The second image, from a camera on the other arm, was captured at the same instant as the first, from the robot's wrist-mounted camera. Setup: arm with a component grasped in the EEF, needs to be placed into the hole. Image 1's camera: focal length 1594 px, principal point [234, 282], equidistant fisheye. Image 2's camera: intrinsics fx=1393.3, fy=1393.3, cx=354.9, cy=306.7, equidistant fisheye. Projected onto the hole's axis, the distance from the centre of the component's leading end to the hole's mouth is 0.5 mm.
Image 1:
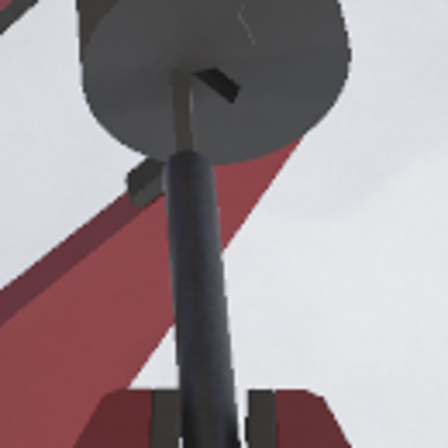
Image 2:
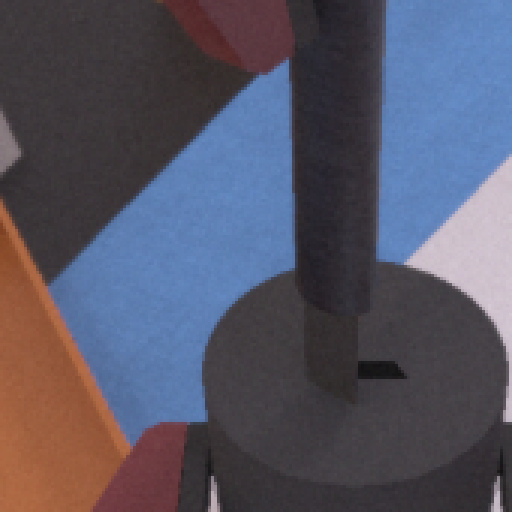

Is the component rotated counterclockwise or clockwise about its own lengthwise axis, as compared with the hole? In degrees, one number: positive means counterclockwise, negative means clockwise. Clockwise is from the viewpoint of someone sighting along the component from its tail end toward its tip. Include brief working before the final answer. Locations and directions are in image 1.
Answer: Across its tip, its midline runs from [174, 84] to [189, 82]
Matched to the hole, that would run from [176, 87] to [187, 79]
So it's rolled about 33° clockwise
Final answer: -33

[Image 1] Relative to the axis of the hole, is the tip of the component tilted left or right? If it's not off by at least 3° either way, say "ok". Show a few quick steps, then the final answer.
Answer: Tip at [181, 83]
30 mm back along its center line: [203, 348]
If it were straight, that would be at [216, 336]
The difference has a component of 14.9 px left
At about 12.55 px/mm, that's 14.9 / 12.55 = 1.2 mm
Its tail end leans asin(1.2 / 30) = 2° that way, so its tip points right
Final answer: ok

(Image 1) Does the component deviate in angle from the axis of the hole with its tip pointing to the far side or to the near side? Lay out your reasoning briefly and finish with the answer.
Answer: If it were straight, the component would be seen about 42° from end-on
It's seen about 45° from end-on
Its tail end leans 45 - 42 = 3° to the far side, so its tip points to the near side
Final answer: Near side

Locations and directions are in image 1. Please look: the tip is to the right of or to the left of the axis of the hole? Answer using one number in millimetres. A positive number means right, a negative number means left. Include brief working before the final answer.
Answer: Tip at [181, 83], hole at [220, 83]
Gap along the axis ≈ 0.5 mm
Pushed straight in, it lands at [181, 80]
Its miss has a component of 38.1 px left
Scale that way ≈ 10.81 px/mm
Offset = 38.1 / 10.81 = 3.5 mm
Final answer: -3.5

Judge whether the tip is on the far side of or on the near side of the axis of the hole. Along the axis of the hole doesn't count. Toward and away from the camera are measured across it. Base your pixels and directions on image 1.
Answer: Near side

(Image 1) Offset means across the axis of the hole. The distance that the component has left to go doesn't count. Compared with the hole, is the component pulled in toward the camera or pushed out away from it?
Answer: Pulled in

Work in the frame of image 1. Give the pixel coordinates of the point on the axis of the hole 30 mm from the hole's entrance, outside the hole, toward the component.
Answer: [260, 333]

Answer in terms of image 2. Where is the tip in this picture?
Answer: [335, 387]

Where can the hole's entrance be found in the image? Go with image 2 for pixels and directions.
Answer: [372, 370]

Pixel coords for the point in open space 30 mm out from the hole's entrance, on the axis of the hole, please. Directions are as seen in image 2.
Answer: [376, 64]

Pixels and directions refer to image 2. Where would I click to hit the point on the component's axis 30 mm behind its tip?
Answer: [336, 94]

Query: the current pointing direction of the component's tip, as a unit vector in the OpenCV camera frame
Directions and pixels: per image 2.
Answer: [-0.01, 0.67, 0.75]

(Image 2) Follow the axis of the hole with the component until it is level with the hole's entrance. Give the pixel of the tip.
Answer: [335, 391]

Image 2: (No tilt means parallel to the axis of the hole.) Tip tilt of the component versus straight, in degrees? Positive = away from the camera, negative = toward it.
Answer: +3°

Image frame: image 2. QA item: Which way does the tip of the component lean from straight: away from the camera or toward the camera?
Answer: The tip leans 3° away from the camera.
